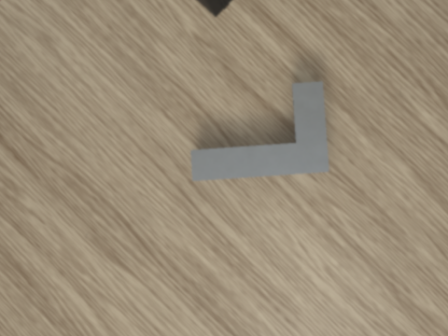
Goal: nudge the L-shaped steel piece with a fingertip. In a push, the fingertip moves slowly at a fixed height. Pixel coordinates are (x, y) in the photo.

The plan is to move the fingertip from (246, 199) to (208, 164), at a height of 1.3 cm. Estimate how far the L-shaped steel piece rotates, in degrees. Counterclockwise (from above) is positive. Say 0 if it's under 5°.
-14
